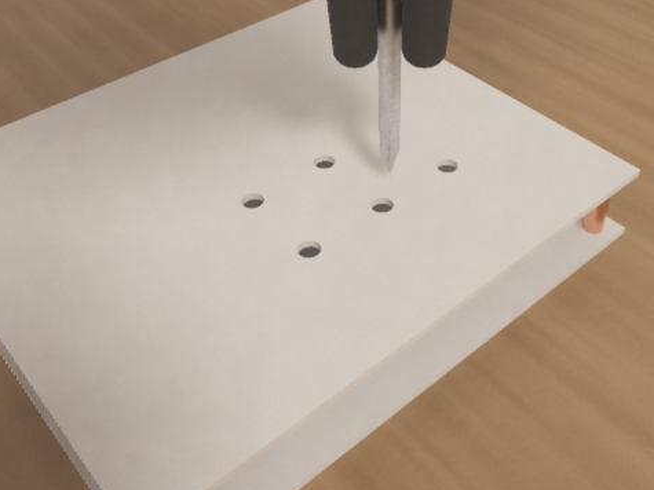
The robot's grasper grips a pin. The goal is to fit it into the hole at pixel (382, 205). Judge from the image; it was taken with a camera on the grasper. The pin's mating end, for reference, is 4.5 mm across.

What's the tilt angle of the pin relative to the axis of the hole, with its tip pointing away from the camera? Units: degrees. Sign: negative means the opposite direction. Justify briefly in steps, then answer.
Tip at [389, 171]
30 mm back along its center line: [389, 54]
If it were straight, that would be at [389, 54]
The difference has a component of 0.0 px away from the camera
At about 2.7 px/mm, that's 0.0 / 2.7 = 0.0 mm
Its top leans asin(0.0 / 30) = 0° that way
=> 0
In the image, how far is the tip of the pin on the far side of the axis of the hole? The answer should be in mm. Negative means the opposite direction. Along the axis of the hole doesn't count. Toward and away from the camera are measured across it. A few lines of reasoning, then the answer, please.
Tip at [389, 171], hole at [382, 205]
Gap along the axis ≈ 2.5 mm
Pushed straight in, it lands at [389, 180]
Its miss has a component of 24.6 px away from the camera
Scale that way ≈ 3.01 px/mm
Offset = 24.6 / 3.01 = 8.2 mm
=> +8.2
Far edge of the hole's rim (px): [382, 197]
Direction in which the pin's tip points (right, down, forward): [0.00, 0.76, 0.65]
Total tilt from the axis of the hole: 0°
